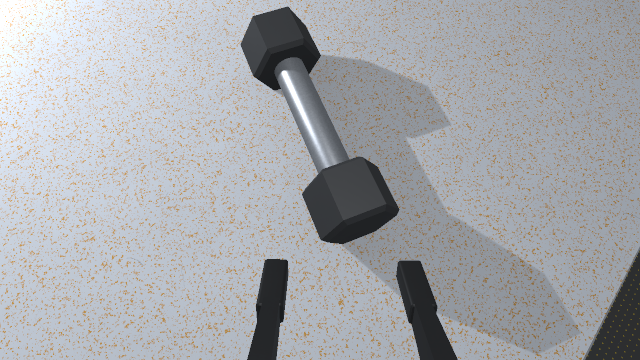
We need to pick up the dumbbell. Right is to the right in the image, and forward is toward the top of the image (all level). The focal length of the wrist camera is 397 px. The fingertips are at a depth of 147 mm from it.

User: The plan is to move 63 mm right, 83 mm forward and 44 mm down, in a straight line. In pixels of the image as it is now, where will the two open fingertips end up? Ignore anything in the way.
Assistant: (410, 134) and (482, 135)

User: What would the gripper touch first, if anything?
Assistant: Nothing

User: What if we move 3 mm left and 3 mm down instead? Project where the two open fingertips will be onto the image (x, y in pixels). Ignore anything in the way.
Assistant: (281, 269) and (388, 270)

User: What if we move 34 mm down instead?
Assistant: (292, 283) and (382, 284)

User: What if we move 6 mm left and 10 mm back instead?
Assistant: (269, 296) and (381, 297)
